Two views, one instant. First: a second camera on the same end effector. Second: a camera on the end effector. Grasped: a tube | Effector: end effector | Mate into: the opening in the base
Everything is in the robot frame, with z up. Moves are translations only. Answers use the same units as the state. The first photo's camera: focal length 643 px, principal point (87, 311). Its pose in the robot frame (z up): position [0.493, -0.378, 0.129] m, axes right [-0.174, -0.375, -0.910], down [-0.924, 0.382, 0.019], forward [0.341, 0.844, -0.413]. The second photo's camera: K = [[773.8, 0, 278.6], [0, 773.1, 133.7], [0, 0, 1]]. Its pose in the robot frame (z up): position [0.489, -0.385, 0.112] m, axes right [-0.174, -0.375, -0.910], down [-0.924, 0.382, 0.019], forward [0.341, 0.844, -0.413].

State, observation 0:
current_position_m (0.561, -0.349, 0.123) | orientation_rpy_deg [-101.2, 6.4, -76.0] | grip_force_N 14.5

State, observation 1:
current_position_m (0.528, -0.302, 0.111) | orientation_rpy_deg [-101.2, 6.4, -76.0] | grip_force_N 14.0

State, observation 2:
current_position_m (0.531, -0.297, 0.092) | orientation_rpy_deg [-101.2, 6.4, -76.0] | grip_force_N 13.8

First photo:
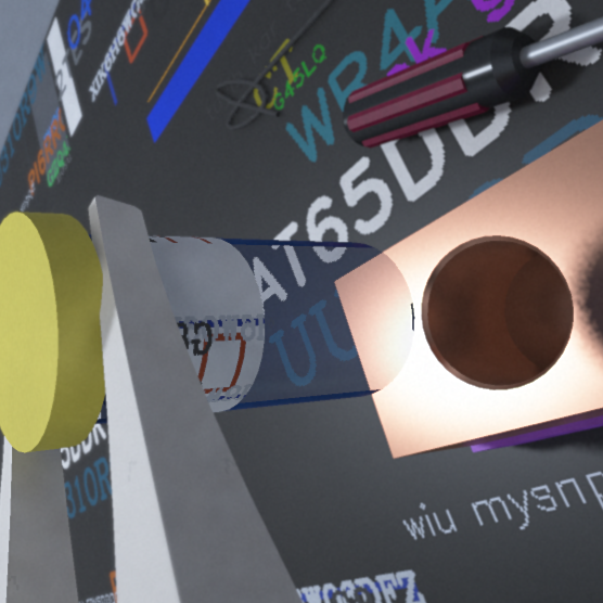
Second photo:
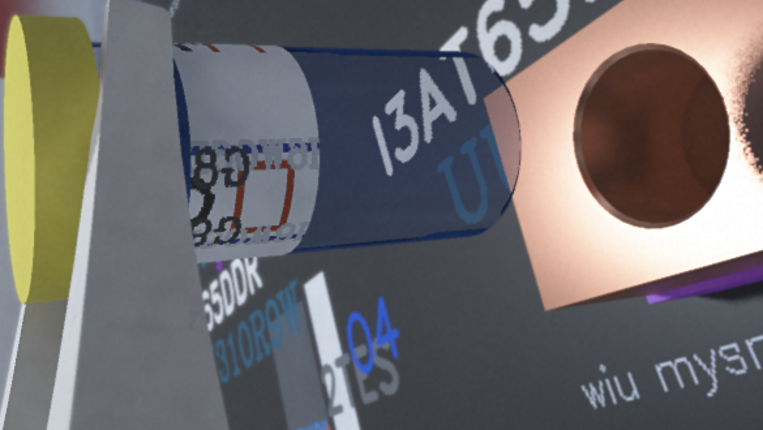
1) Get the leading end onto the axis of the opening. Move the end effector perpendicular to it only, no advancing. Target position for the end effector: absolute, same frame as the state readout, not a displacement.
(0.531, -0.297, 0.092)
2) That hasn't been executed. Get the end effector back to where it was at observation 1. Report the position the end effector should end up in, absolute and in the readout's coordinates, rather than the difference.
(0.528, -0.302, 0.111)
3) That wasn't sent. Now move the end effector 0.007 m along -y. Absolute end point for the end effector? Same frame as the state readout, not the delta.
(0.531, -0.304, 0.092)
